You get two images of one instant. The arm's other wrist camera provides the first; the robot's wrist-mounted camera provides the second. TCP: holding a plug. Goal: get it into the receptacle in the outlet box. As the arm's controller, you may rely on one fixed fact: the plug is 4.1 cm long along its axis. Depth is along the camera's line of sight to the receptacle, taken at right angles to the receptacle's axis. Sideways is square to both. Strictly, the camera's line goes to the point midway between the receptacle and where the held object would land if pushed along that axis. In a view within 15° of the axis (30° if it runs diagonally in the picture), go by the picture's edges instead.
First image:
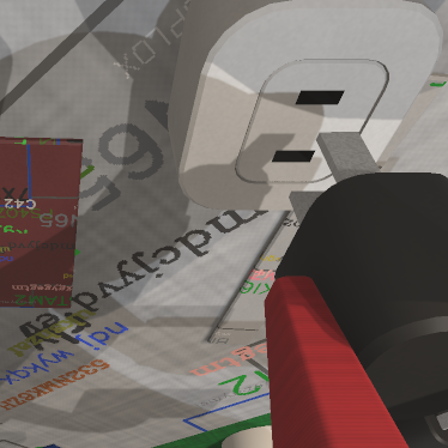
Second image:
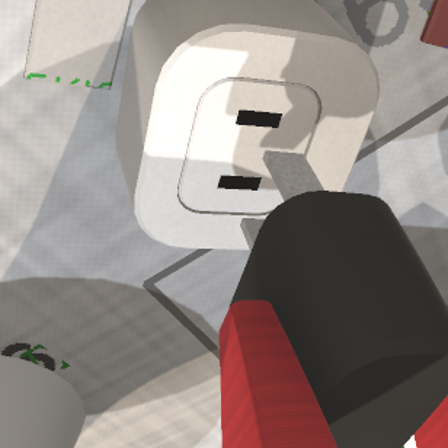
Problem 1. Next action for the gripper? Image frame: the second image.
It's lined up and straight, so push it straight in.
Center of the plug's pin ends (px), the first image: x=320, y=165
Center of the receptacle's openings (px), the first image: x=305, y=128
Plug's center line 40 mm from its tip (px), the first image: x=417, y=374
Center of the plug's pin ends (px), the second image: x=270, y=188
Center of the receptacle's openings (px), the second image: x=249, y=151
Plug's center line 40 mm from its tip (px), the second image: x=367, y=414
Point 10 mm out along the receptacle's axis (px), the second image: x=269, y=190
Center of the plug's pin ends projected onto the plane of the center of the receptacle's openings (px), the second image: x=250, y=150
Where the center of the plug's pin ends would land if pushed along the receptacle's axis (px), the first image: x=304, y=129
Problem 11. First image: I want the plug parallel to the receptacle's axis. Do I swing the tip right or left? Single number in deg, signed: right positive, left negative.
0
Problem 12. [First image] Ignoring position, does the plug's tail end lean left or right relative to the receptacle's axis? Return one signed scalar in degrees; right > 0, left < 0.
0
